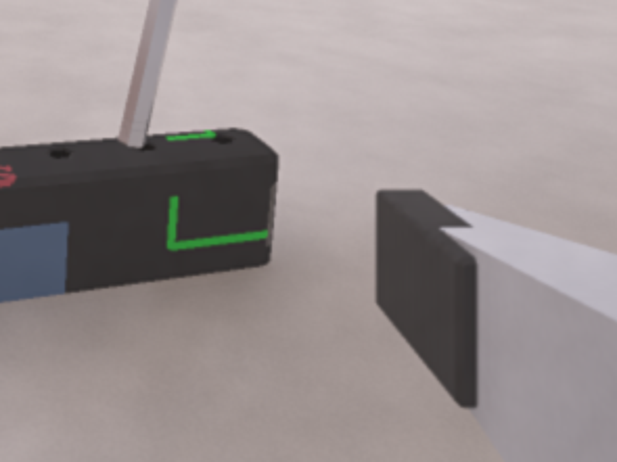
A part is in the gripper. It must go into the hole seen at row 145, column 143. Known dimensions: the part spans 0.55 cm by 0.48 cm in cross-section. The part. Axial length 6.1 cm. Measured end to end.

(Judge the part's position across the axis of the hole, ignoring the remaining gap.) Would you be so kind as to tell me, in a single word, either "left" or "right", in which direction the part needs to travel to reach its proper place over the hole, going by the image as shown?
right

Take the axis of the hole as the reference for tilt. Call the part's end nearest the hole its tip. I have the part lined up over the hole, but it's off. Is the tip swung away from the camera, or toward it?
Toward the camera.

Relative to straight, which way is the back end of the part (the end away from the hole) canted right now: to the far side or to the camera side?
Far side

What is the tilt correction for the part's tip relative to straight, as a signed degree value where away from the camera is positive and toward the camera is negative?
+10°

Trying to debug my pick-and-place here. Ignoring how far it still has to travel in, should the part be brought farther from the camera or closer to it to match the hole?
Farther

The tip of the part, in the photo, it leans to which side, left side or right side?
left

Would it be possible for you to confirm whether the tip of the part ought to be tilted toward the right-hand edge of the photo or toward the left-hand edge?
It ought to be tilted toward the right-hand edge.
